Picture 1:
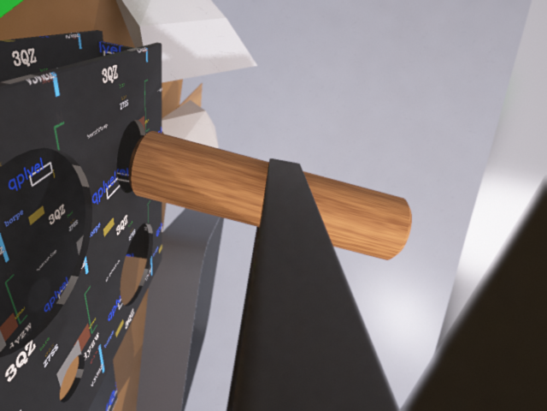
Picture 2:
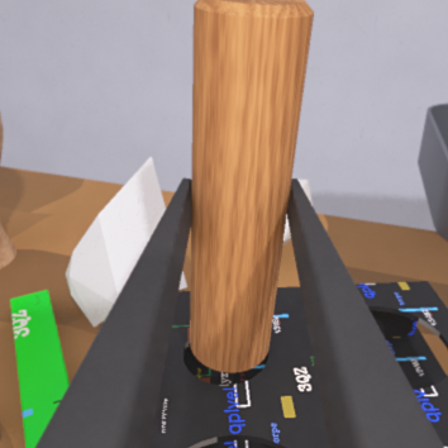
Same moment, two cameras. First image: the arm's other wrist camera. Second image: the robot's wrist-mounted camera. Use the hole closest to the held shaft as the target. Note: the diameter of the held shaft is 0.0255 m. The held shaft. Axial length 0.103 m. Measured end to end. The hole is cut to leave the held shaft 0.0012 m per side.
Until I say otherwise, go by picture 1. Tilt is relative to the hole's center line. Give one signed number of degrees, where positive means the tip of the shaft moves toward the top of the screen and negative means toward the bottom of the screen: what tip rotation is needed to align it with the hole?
-5
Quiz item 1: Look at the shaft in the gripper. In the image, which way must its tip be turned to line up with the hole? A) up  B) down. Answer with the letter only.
B
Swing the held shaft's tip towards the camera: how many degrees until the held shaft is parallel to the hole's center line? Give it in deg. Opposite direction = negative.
2
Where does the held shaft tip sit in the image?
(142, 162)
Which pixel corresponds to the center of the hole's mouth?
(133, 157)
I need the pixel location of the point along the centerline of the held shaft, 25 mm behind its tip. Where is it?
(205, 179)
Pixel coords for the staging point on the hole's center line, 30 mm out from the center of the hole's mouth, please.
(211, 171)
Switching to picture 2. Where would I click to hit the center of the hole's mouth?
(225, 351)
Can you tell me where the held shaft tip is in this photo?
(229, 344)
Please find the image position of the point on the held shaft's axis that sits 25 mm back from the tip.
(233, 285)
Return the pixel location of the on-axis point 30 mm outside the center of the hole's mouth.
(224, 276)
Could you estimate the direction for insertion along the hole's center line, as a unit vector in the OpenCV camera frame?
[0.00, 0.89, 0.46]
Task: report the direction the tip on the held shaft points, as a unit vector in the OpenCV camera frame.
[-0.06, 0.85, 0.52]
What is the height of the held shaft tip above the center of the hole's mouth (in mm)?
3.6
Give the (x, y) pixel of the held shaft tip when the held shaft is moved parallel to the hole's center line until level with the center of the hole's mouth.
(229, 353)
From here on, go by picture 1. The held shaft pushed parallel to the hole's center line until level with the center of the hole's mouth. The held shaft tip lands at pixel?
(132, 160)
